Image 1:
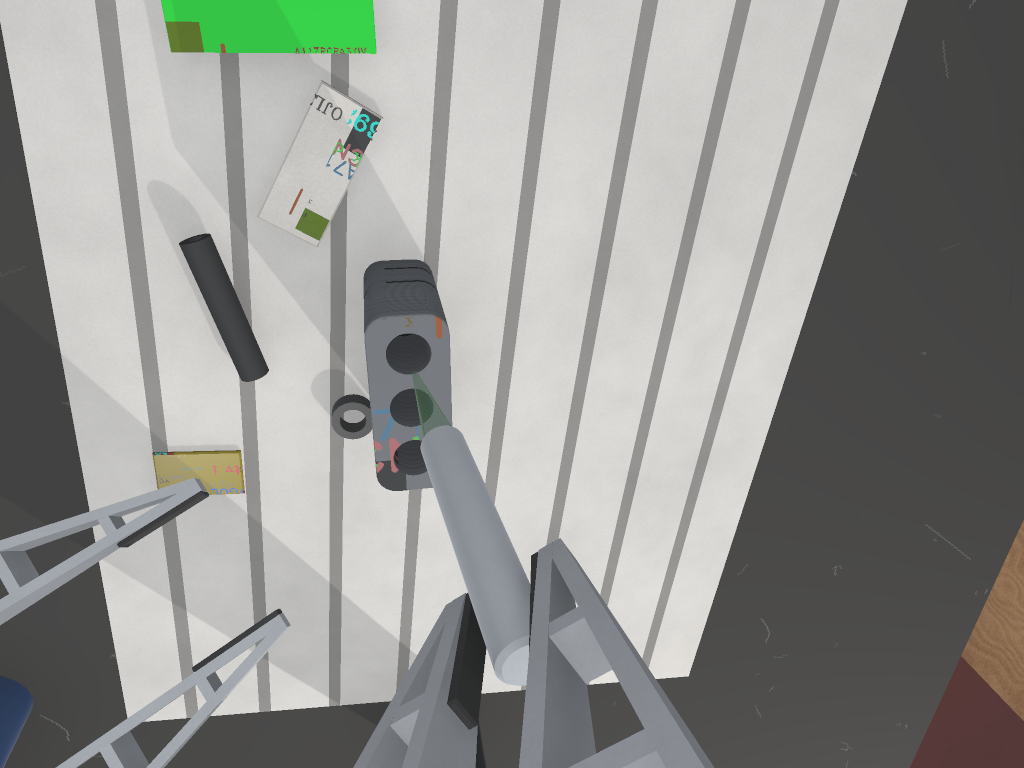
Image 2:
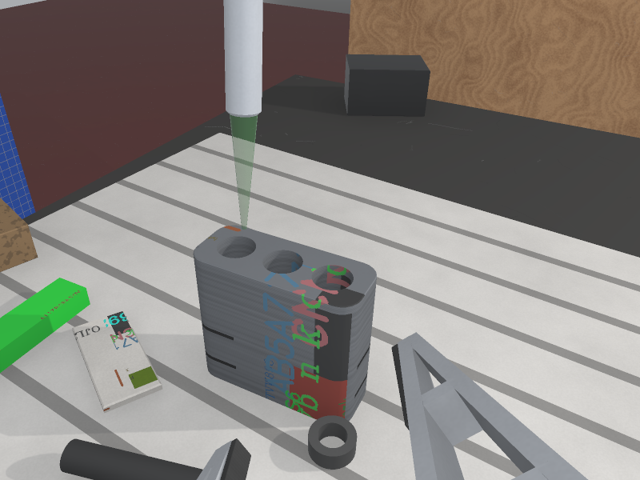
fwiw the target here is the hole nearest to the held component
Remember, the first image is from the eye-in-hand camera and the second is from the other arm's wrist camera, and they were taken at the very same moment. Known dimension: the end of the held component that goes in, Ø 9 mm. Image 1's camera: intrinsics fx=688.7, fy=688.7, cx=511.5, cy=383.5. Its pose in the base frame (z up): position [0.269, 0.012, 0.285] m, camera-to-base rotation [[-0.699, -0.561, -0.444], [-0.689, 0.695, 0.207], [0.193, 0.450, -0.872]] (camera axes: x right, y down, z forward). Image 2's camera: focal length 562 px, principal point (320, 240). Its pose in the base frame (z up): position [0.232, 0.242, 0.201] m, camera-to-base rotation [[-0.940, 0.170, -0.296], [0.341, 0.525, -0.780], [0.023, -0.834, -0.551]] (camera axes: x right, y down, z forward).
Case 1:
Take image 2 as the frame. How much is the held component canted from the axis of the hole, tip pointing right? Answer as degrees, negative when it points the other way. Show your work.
Tip at (244, 228)
50 mm back along its center line: (243, 87)
If it were straight, that would be at (235, 91)
The difference has a component of 8.4 px right
At about 3.23 px/mm, that's 8.4 / 3.23 = 2.6 mm
Its back end leans asin(2.6 / 50) = 3° that way, so its tip points left
Answer: -3
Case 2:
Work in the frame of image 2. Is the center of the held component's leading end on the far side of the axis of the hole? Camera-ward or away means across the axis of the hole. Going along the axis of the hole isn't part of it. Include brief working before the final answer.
Image 2: tip at (244, 228), hole at (236, 246)
Image 1: tip at (414, 373), hole at (408, 354)
Let g be the gap along the axis, d the offset away from image 2's camera, and s the offset to the right in image 2
s ≈ 3.2 mm
In image 2 it looks 6.4 mm out along the axis: 0.83 g + 0.56 d - 0.01 s = 6.4
In image 1 it looks 1.0 mm across the axis (right is positive): 0.86 d + 0.51 s = 1.0
Solving: g = 8.2 mm, d = -0.7 mm
Answer: no
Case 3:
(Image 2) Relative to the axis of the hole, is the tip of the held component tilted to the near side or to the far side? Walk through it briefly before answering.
Tip at (244, 228)
50 mm back along its center line: (243, 87)
If it were straight, that would be at (235, 91)
The difference has a component of 4.3 px to the far side
At about 1.06 px/mm, that's 4.3 / 1.06 = 4.1 mm
Its back end leans asin(4.1 / 50) = 5° that way, so its tip points to the near side
Answer: near side
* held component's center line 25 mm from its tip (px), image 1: (429, 412)
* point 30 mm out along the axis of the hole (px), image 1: (415, 398)
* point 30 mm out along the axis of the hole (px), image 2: (231, 173)
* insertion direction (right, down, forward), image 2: [-0.02, 0.83, 0.55]
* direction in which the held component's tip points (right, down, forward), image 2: [-0.06, 0.88, 0.47]
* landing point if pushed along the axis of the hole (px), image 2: (245, 247)
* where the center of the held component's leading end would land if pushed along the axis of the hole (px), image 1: (413, 362)
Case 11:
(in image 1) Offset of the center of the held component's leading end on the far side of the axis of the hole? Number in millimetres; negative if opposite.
3.1
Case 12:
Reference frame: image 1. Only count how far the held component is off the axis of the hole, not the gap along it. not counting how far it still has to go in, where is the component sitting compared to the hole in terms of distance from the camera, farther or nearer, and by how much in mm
farther, 3.1 mm
